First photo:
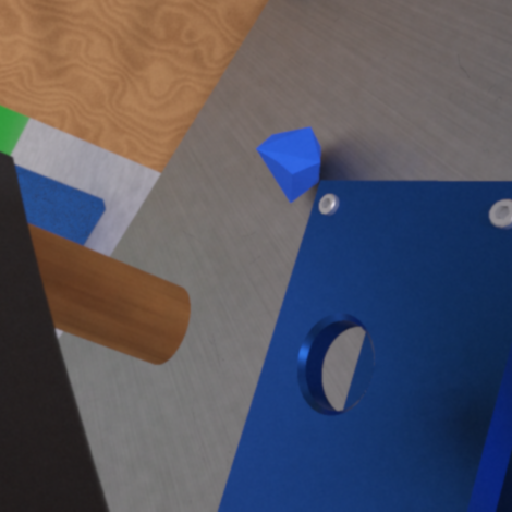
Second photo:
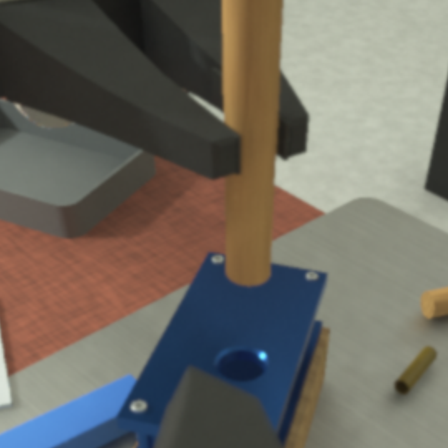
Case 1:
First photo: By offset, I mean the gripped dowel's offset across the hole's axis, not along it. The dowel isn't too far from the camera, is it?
Yes, it is.
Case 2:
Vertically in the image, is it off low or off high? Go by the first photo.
Low
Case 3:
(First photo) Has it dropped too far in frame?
Yes
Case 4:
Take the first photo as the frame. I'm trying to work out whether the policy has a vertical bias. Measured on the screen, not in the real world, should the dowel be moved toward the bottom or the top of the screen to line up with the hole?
Top
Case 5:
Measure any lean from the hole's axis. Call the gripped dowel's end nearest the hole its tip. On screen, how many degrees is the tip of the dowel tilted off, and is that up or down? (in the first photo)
2°, down
